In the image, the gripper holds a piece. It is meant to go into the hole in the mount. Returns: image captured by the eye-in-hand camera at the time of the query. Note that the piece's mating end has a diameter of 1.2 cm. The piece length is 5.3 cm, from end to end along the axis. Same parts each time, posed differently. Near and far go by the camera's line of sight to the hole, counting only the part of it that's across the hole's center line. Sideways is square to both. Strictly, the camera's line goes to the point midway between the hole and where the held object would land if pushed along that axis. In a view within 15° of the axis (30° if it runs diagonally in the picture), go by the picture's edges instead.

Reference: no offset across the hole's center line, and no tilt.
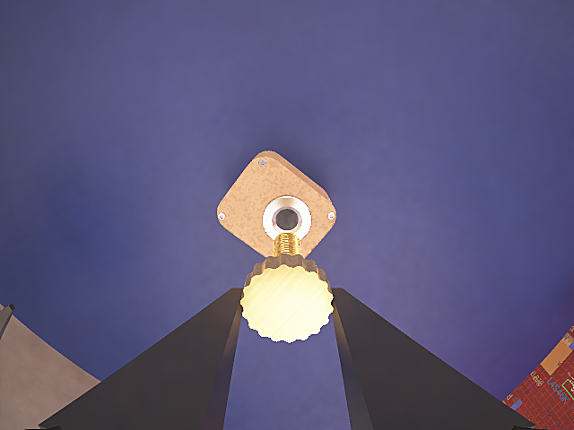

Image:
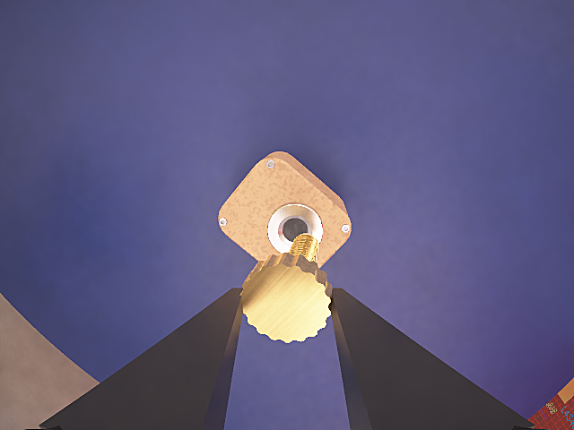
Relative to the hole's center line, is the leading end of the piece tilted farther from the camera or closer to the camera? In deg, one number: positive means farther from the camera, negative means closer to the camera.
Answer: 0
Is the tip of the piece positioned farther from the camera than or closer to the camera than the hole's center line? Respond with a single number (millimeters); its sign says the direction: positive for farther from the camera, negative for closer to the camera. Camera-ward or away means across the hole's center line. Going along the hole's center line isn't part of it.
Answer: 2
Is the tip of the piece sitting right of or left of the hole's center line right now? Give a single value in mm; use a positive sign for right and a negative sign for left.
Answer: 6
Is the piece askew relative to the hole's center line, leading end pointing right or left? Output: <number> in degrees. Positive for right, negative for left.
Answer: 6
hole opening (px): (294, 231)
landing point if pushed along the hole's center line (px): (306, 236)

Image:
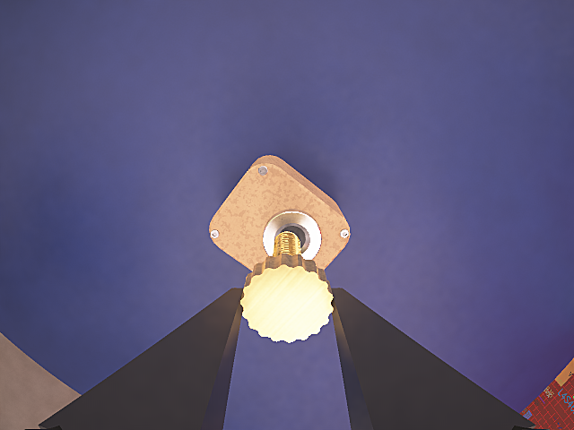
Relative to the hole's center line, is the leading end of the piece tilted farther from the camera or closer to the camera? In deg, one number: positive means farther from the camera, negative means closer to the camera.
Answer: 0
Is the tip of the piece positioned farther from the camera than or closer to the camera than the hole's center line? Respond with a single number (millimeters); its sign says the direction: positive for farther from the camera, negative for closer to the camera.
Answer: 0
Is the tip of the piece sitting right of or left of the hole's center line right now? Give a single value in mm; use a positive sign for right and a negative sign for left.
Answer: -2
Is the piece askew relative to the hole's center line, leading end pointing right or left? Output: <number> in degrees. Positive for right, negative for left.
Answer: 0
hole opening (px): (292, 240)
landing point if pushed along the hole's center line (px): (287, 240)

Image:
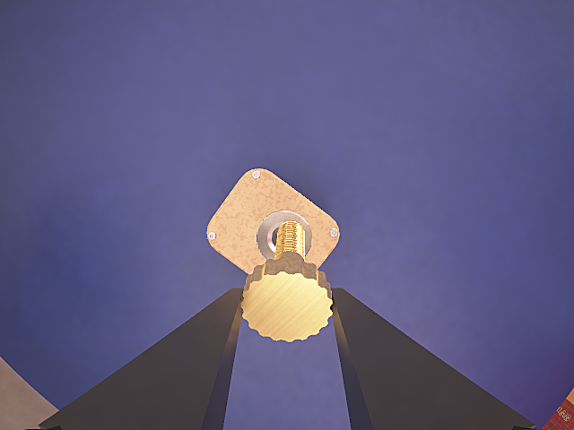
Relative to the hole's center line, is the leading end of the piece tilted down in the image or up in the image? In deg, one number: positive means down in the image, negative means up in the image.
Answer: -19
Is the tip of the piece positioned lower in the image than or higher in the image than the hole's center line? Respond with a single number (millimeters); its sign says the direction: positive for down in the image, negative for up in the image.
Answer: -5
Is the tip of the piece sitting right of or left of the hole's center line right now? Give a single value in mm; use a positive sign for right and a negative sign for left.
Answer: 3
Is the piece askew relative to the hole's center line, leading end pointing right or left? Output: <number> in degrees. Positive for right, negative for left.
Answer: 2
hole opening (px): (284, 238)
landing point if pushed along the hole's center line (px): (291, 227)

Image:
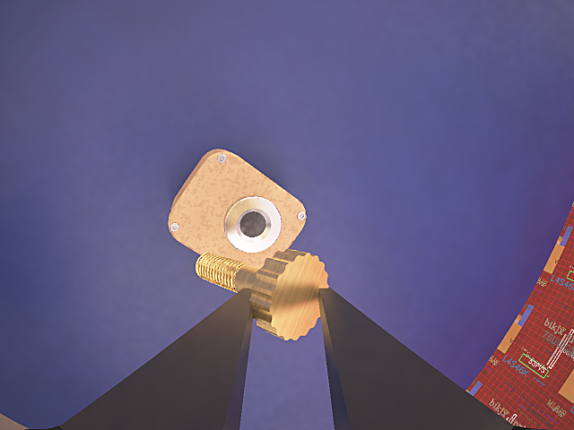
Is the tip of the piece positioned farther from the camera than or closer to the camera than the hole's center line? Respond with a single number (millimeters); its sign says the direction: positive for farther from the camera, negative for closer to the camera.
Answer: 5
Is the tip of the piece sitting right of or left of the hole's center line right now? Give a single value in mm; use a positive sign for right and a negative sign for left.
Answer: -26
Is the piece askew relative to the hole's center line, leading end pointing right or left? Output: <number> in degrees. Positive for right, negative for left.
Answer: -32
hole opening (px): (253, 225)
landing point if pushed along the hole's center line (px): (204, 253)

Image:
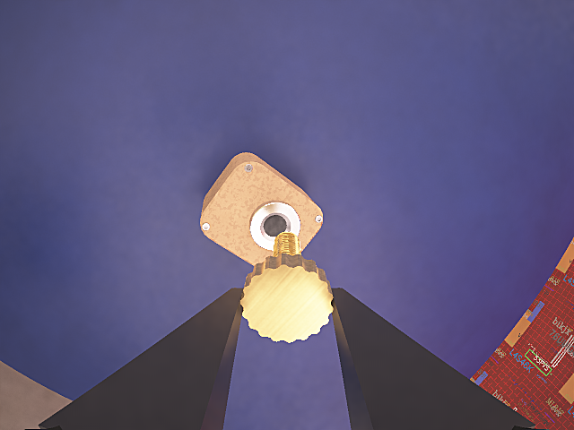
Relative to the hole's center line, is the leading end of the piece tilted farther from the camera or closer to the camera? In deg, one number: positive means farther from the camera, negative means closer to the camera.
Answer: 7
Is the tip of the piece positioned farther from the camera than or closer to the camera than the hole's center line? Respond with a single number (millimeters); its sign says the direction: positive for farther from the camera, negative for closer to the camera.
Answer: -2
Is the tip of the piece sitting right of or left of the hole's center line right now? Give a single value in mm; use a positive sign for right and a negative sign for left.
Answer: 2
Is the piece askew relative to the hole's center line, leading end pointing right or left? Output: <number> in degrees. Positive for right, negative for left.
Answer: 9
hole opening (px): (275, 227)
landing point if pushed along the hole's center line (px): (277, 222)

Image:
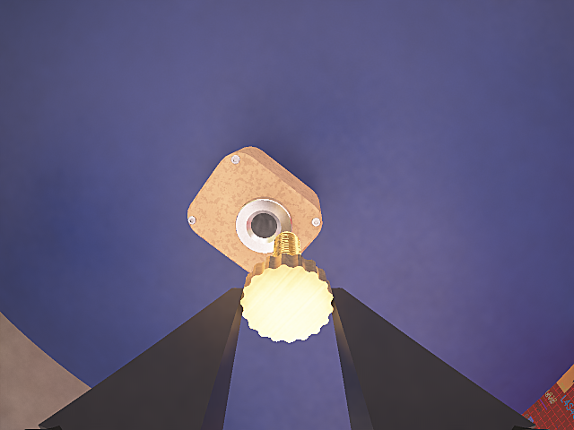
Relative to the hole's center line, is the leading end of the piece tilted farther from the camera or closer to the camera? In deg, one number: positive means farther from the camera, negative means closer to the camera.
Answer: 1
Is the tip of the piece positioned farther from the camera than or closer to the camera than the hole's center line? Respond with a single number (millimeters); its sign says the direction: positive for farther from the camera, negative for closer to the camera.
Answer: 2
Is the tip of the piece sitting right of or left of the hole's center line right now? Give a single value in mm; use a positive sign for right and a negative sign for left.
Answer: 12
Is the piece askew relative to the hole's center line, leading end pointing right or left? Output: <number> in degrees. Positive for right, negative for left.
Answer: -3
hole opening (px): (263, 227)
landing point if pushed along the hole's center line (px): (287, 237)

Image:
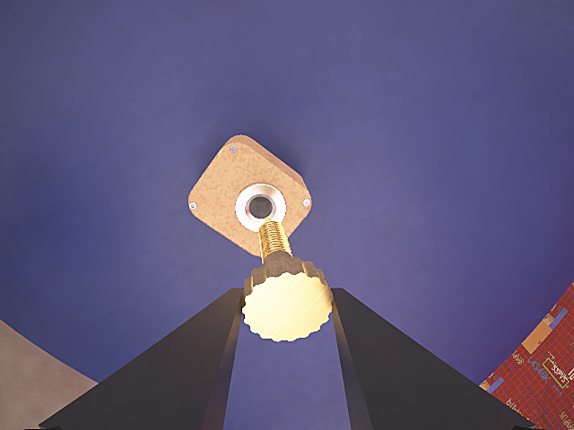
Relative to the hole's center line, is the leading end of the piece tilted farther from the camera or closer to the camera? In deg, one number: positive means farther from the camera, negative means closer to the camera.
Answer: -4
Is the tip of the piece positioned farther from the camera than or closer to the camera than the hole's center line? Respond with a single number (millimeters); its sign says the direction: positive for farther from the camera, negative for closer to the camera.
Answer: 0
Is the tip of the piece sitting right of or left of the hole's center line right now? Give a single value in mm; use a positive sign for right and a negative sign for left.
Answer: 5
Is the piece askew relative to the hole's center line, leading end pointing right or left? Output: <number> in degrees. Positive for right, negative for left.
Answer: -4
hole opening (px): (260, 209)
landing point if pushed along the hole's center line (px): (269, 208)
